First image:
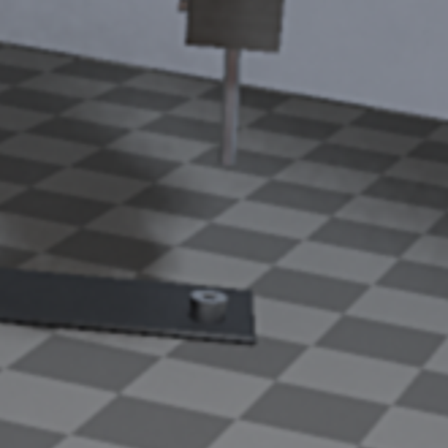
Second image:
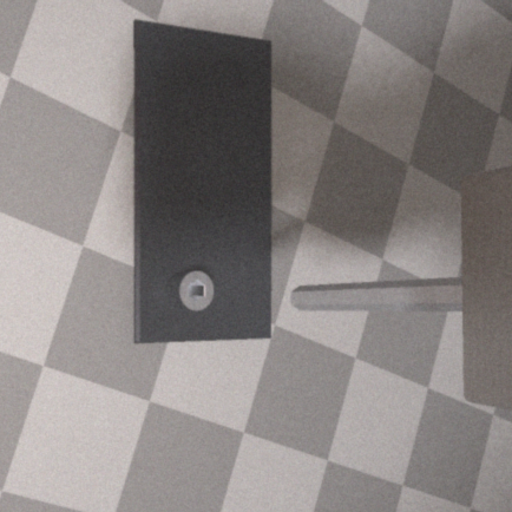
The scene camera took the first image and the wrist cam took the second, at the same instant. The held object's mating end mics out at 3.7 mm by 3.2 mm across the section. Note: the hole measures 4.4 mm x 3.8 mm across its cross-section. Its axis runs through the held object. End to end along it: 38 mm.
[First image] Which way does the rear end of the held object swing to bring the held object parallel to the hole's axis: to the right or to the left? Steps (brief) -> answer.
Tip at (226, 164)
20 mm back along its center line: (231, 77)
If it were straight, that would be at (235, 78)
The difference has a component of 4.1 px to the left
At about 4.47 px/mm, that's 4.1 / 4.47 = 0.9 mm
Its rear end leans asin(0.9 / 20) = 3° that way, so its tip points to the right
So: right
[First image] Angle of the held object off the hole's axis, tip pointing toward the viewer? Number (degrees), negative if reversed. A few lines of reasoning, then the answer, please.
If it were straight, the held object would be seen about 75° from end-on
It's seen about 75° from end-on
Its rear end leans 75 - 75 = 0°
So: 0
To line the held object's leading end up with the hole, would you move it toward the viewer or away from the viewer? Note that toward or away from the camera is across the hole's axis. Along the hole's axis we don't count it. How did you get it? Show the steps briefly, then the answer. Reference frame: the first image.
The first image: tip at (226, 164), hole at (209, 296)
The second image: tip at (298, 298), hole at (196, 290)
Let g be the gap along the axis, d the offset away from the first image's camera, and s the offset to the right in the first image
s ≈ 0.9 mm
In the first image it looks 29.9 mm out along the axis: 0.95 g + 0.31 d = 29.9
In the second image it looks 14.1 mm out along the axis: 0.59 g + 0.81 d - 0.01 s = 14.1
Solving: g = 33.8 mm, d = -7.2 mm
So: away
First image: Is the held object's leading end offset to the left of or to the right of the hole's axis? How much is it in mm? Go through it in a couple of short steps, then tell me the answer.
Tip at (226, 164), hole at (209, 296)
Gap along the axis ≈ 33.9 mm
Pushed straight in, it lands at (212, 306)
Its miss has a component of 3.9 px to the right
Scale that way ≈ 4.34 px/mm
Offset = 3.9 / 4.34 = 0.9 mm
So: 0.9 mm right
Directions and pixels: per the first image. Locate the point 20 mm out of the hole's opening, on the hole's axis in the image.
(217, 213)
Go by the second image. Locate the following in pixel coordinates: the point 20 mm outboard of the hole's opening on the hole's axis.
(268, 292)
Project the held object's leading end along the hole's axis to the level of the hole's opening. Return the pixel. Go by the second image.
(166, 294)
